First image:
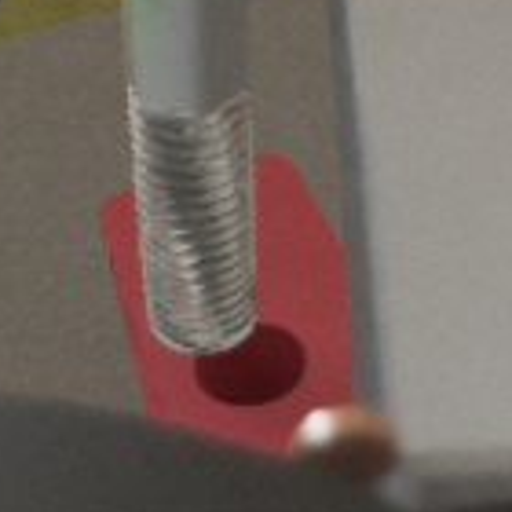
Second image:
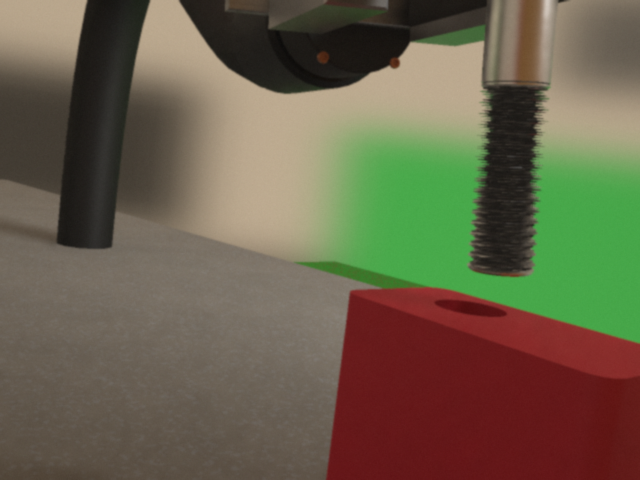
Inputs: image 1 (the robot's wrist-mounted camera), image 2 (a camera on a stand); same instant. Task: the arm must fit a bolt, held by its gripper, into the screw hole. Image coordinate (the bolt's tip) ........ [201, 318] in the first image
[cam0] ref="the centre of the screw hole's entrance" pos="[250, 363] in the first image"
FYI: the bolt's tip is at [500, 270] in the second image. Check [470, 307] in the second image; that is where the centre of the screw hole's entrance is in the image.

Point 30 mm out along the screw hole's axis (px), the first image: [232, 251]
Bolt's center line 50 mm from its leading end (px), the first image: [190, 101]
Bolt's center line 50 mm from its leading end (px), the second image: [514, 100]
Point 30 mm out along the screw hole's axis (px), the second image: [485, 208]
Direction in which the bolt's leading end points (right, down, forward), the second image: [-0.04, 0.99, 0.15]
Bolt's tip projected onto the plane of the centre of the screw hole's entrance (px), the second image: [494, 309]
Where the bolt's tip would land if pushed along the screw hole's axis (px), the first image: [209, 360]
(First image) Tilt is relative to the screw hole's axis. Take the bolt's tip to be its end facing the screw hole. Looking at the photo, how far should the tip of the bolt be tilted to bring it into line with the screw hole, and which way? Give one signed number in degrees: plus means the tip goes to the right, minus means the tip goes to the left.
5°
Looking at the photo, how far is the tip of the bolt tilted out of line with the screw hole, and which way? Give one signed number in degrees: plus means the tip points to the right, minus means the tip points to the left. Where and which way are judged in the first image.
-5°
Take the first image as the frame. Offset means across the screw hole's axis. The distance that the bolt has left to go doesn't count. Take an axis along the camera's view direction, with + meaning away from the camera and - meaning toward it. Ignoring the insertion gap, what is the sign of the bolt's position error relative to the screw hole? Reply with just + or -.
+
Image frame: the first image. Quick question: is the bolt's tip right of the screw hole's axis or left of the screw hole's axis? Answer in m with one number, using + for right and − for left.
-0.007
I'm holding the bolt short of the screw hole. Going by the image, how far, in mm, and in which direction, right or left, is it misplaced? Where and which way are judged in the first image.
7 mm, left
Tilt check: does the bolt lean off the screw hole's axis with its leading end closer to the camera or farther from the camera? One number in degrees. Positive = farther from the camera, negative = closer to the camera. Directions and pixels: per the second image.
3
